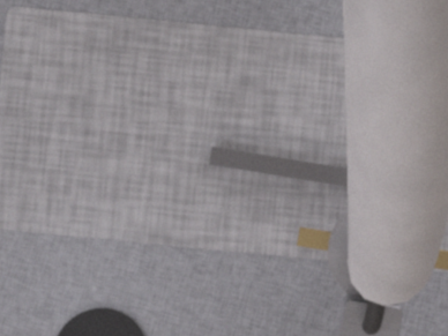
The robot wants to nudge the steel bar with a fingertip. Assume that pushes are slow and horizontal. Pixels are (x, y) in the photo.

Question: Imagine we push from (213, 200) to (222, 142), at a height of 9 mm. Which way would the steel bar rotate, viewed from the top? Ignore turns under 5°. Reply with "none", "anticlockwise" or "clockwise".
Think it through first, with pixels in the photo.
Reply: In the photo, it goes mostly up.
The center of mass is at (306, 170).
The push's line passes left of the center of mass.
Pushing up, left of the center of mass, turns it clockwise.
Answer: clockwise
